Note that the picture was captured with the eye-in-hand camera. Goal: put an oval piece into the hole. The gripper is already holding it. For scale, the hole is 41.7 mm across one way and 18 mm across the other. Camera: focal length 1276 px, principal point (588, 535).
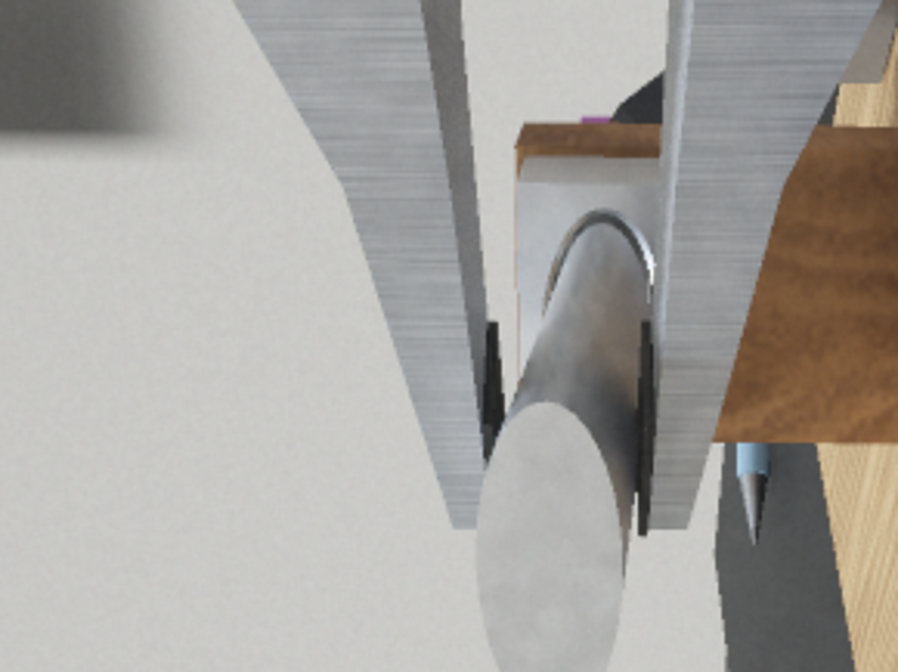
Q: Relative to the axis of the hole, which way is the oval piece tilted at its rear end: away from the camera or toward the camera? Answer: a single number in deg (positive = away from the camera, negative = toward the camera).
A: 3

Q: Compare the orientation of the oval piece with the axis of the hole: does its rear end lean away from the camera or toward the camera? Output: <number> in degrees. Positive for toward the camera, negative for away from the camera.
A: -3

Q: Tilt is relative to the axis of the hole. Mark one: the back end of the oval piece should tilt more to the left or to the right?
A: right

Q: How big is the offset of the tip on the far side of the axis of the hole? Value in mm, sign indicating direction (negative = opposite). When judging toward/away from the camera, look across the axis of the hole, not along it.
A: -0.3

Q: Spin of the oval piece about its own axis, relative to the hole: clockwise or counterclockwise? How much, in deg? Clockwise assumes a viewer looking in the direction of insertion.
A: counterclockwise, 1 deg

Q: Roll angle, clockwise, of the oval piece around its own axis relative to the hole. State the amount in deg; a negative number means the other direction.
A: -1

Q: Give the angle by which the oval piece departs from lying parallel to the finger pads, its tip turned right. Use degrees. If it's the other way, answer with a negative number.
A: 5
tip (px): (601, 347)
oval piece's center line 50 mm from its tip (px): (570, 479)
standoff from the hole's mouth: 2.6 mm
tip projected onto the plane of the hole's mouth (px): (601, 342)
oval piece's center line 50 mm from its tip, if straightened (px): (606, 459)
